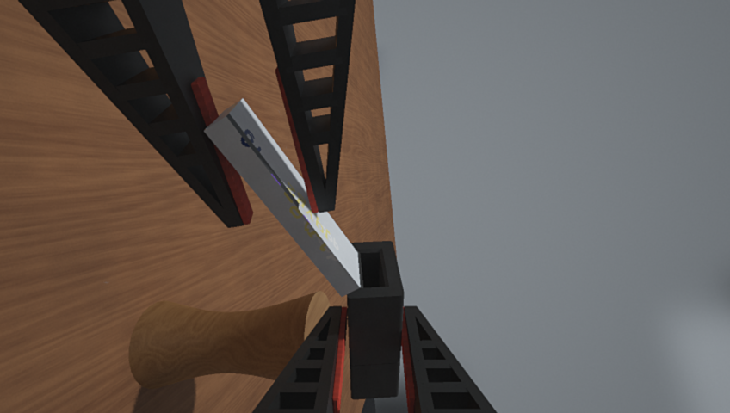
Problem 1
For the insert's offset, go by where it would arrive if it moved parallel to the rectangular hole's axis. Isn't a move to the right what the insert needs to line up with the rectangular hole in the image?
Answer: Yes
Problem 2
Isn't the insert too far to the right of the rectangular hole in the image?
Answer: No
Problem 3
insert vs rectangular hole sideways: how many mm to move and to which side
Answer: 5.9 mm, right
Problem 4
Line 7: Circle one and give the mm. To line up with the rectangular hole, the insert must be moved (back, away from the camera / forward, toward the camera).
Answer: Back, away from the camera, 6.2 mm
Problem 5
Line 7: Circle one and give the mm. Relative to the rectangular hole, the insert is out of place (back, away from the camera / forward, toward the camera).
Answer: Forward, toward the camera, 6.2 mm
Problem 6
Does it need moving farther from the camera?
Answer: Yes.
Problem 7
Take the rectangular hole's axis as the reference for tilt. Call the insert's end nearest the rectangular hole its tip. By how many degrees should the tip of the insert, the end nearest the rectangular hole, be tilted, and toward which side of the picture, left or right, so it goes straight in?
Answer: 30° to the left
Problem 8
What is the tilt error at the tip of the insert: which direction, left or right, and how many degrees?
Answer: Right, 30°
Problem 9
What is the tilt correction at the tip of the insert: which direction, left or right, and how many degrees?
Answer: Left, 30°
